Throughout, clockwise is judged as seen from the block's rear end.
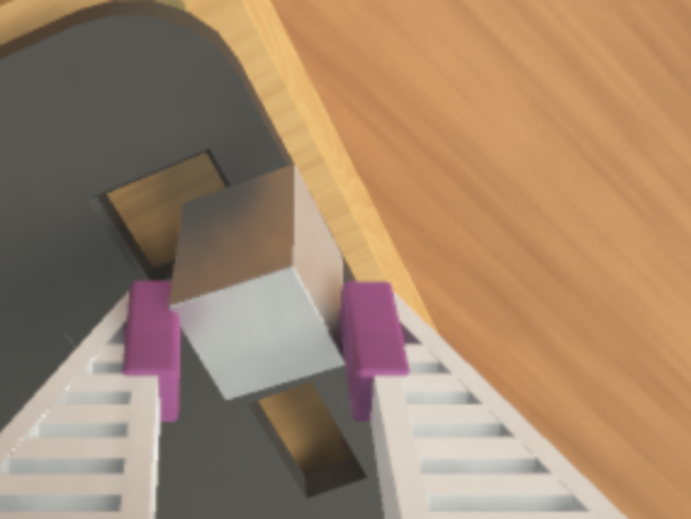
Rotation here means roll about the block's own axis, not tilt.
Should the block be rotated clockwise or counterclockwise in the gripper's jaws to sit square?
clockwise

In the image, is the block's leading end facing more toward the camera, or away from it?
away

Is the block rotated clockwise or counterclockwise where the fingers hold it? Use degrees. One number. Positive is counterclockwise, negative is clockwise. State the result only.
25
